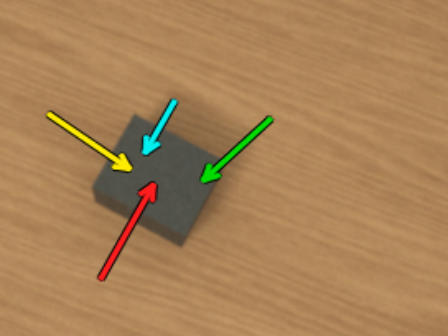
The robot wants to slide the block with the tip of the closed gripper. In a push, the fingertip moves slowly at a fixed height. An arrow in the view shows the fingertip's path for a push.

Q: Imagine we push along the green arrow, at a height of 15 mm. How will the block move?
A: It slides, and turns clockwise by about 10° (seen from above).
